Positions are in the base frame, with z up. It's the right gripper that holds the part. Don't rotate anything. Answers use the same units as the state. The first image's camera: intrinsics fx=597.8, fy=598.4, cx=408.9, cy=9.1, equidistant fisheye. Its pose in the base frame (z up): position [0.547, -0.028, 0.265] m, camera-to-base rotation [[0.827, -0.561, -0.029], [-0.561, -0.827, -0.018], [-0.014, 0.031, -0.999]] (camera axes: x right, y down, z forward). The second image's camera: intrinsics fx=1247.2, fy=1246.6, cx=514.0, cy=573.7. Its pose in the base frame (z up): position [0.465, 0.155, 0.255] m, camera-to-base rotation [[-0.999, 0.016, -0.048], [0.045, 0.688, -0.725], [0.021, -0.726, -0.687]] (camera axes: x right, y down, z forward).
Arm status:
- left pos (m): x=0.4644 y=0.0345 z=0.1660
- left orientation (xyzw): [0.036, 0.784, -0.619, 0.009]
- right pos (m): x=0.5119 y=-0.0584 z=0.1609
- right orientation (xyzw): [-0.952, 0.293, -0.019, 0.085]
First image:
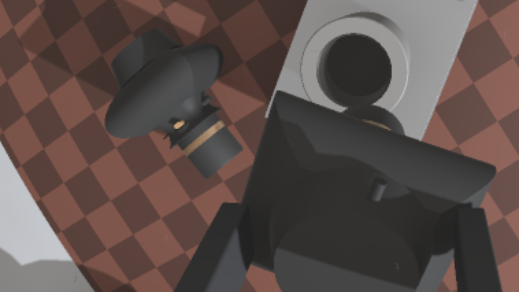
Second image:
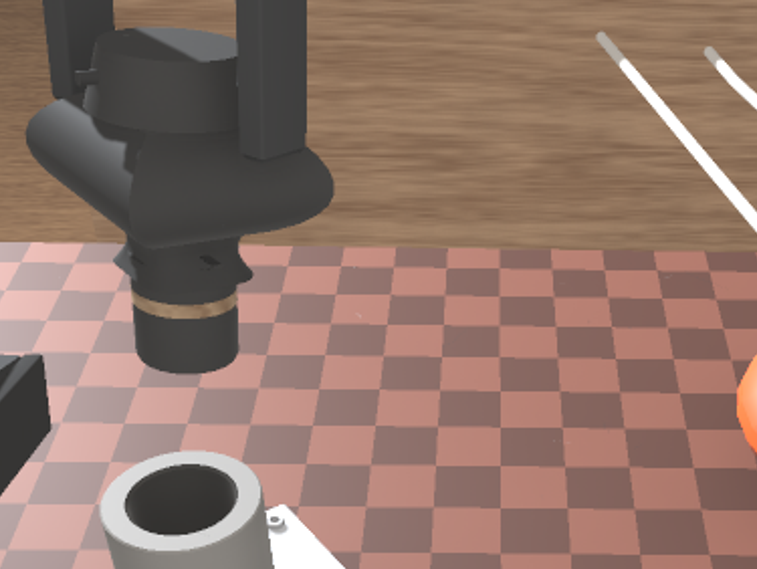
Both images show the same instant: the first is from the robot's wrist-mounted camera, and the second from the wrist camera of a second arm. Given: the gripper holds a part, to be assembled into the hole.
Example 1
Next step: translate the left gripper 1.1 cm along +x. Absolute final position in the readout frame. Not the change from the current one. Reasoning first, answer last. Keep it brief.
Now at x=0.4644 y=0.0345 z=0.1660
Move by x=0.0110 y=0.0000 z=0.0000
x: 0.4644 + 0.0110 = 0.4754
y: 0.0345 + 0.0000 = 0.0345
z: 0.1660 + 0.0000 = 0.1660
So: x=0.4754 y=0.0345 z=0.1660
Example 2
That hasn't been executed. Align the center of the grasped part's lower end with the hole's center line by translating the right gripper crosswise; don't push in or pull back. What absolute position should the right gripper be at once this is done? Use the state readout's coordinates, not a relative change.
x=0.5148 y=-0.0437 z=0.1609
